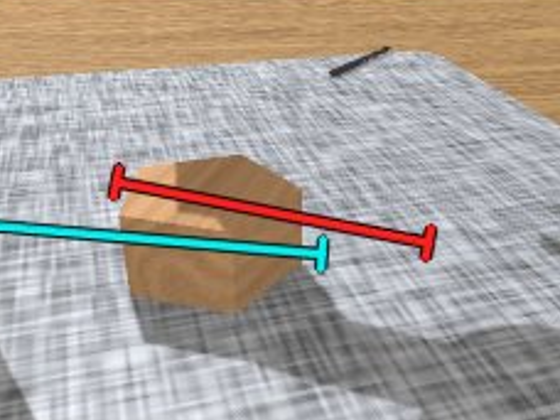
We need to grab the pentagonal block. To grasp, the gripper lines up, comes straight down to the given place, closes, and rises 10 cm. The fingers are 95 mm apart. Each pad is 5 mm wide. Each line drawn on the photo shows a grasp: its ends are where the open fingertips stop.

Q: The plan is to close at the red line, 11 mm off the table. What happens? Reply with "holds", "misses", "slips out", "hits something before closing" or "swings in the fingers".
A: slips out
